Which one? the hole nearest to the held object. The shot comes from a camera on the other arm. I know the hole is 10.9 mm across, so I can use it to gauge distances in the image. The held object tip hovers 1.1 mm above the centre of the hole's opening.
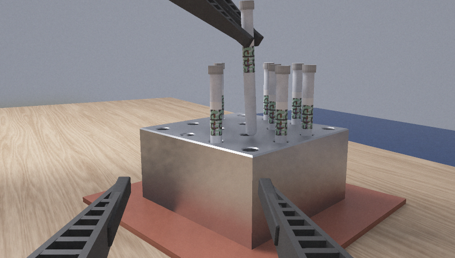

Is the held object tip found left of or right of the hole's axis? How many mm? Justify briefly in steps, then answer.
Lower end at (251, 135), hole at (247, 134)
Gap along the axis ≈ 1.1 mm
Pushed straight in, it lands at (251, 137)
Its miss has a component of 4.5 px right
Scale that way ≈ 1.31 px/mm
Offset = 4.5 / 1.31 = 3.4 mm
=> 3.4 mm right
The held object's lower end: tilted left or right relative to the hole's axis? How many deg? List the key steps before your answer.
Lower end at (251, 135)
50 mm back along its center line: (249, 68)
If it were straight, that would be at (252, 68)
The difference has a component of 3.2 px left
At about 1.38 px/mm, that's 3.2 / 1.38 = 2.3 mm
Its top leans asin(2.3 / 50) = 3° that way, so its lower end points right
=> 3 degrees right
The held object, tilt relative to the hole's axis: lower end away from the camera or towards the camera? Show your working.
If it were straight, the held object would be seen about 78° from end-on
It's seen about 73° from end-on
Its top leans 78 - 73 = 5° towards the camera, so its lower end points away from the camera
=> Away
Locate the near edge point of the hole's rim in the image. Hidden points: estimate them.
(246, 135)
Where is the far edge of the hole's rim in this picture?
(247, 132)
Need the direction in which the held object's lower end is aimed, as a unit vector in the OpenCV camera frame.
[0.05, 0.97, 0.25]
